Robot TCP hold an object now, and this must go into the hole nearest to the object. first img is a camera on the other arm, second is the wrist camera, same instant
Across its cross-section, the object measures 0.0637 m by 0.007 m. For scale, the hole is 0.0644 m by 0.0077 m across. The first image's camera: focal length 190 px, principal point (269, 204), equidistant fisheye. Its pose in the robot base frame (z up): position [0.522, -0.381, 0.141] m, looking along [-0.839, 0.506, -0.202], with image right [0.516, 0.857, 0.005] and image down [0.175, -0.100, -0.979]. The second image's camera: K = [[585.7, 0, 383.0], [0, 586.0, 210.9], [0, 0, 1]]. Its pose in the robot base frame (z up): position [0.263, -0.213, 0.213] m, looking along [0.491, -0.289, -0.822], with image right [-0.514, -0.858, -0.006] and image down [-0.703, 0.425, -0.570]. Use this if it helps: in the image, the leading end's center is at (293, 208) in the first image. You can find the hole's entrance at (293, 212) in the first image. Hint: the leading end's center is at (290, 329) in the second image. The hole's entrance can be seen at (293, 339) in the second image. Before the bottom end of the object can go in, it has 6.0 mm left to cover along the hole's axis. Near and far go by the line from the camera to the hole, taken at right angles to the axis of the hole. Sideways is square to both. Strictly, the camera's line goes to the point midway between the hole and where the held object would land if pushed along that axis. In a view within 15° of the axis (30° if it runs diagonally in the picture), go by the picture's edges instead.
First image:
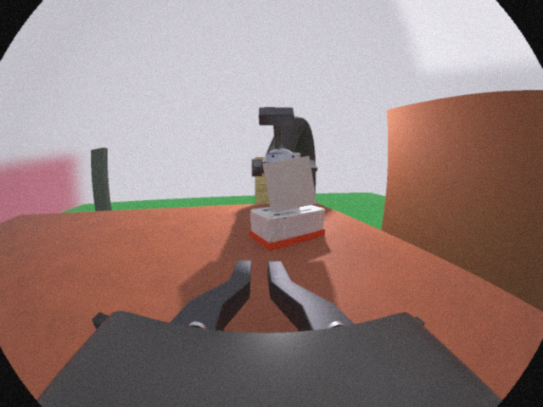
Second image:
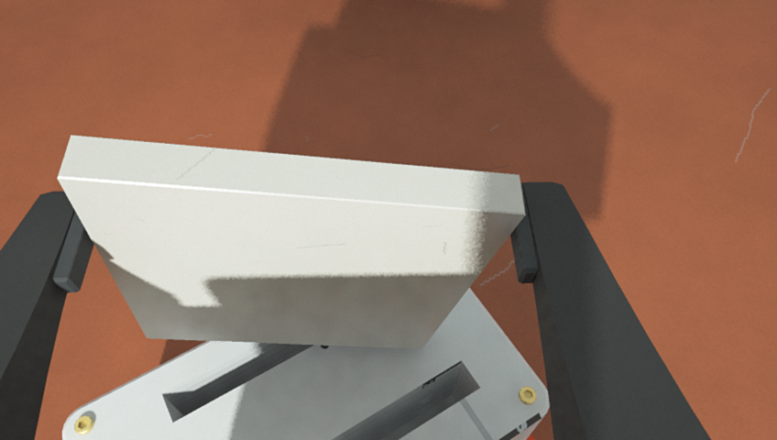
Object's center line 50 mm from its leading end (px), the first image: (287, 171)
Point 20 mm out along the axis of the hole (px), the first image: (294, 197)
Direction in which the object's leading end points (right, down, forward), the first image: [0.17, 0.98, 0.12]
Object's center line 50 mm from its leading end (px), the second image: (300, 231)
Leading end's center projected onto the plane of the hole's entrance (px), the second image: (293, 339)
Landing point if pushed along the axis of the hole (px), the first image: (293, 212)

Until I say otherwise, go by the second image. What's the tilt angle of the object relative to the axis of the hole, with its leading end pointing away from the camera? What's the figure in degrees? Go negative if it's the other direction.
8

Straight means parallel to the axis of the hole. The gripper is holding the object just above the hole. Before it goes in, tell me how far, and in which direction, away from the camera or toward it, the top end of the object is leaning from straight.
8 degrees, toward the camera

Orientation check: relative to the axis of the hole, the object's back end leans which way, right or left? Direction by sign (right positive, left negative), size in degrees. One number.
8

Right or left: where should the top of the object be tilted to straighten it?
left

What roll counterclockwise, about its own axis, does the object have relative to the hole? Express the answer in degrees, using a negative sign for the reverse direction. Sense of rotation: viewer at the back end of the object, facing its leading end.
-30

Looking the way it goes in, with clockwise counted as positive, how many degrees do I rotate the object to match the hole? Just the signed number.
-30

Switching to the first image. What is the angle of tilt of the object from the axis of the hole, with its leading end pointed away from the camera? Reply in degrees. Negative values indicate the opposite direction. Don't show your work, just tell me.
-3
